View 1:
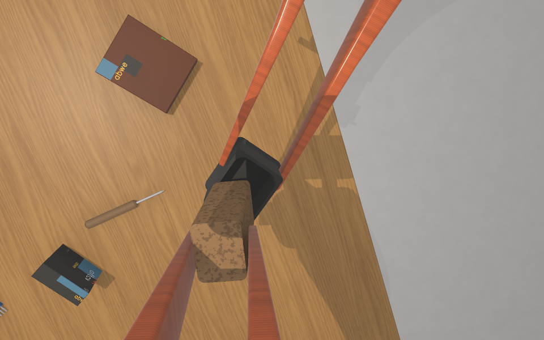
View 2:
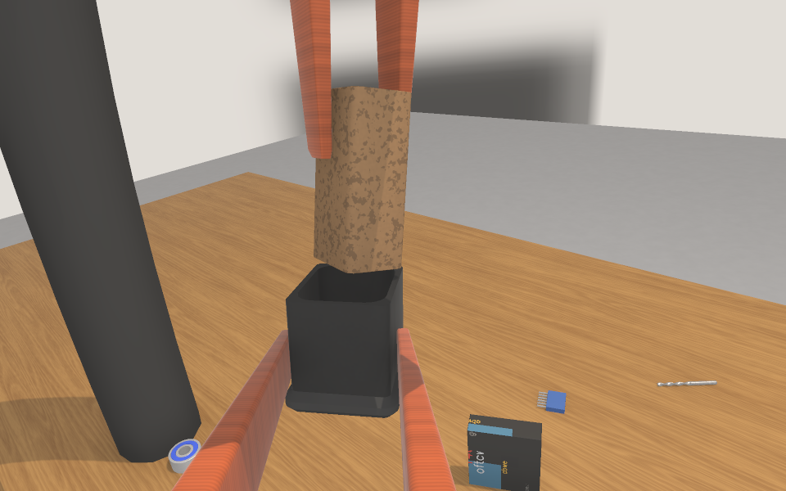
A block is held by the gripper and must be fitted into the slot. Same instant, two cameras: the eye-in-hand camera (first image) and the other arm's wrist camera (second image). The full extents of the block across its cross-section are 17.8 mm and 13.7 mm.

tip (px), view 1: [233, 204]
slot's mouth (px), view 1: [243, 190]
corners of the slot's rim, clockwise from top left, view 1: [239, 153], [279, 179], [246, 225], [206, 201]
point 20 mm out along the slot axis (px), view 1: [243, 208]
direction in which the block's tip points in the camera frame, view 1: [0.02, -0.28, 0.96]
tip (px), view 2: [356, 261]
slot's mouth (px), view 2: [349, 282]
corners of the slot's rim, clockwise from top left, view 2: [321, 264], [397, 267], [383, 303], [291, 299]
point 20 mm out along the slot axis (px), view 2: [345, 187]
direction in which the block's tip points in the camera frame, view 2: [-0.05, 0.98, 0.21]
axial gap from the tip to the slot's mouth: 2.7 mm
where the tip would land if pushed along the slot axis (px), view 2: [356, 273]
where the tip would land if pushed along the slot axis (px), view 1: [233, 201]
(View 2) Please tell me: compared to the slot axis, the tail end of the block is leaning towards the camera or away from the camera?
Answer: away
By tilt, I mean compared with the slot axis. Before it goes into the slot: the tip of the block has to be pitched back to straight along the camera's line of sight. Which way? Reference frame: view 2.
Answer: Away from the lens
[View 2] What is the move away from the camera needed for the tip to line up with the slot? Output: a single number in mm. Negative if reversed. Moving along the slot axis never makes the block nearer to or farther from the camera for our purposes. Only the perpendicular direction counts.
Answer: -5.4
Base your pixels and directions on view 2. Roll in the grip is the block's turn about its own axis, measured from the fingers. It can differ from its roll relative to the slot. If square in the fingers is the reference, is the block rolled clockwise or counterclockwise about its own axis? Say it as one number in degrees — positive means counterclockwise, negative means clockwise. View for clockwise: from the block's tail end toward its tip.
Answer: 5.2
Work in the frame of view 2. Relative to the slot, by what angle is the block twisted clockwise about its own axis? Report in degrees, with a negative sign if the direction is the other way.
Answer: -40.6
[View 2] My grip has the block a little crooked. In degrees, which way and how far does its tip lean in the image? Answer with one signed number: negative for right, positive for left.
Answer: 3.9°
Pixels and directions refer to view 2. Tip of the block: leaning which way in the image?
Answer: Left
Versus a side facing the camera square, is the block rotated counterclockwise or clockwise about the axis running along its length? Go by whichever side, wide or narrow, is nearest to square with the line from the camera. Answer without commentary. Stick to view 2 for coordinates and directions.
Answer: counterclockwise
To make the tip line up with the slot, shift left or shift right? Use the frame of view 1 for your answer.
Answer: right
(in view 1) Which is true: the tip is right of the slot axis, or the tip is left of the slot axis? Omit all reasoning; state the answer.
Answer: left
